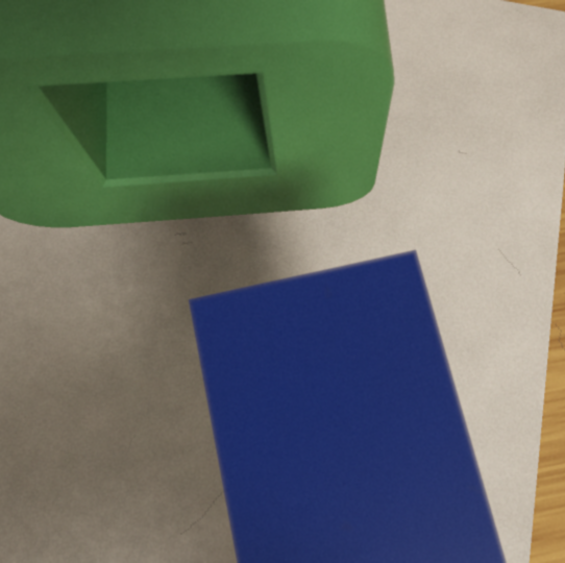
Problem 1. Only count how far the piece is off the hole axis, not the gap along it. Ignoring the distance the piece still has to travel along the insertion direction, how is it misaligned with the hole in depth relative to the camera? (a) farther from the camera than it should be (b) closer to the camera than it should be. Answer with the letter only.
b

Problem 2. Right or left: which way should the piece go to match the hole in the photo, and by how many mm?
Left, 20.1 mm

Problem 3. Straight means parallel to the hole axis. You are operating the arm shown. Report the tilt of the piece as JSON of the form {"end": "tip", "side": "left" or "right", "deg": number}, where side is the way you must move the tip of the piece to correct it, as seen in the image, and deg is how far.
{"end": "tip", "side": "right", "deg": 8.2}

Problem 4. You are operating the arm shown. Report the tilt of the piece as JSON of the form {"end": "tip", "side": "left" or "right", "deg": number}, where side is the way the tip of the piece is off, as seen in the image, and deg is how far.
{"end": "tip", "side": "left", "deg": 8.2}

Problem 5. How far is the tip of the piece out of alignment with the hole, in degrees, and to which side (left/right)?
8.2 degrees, left
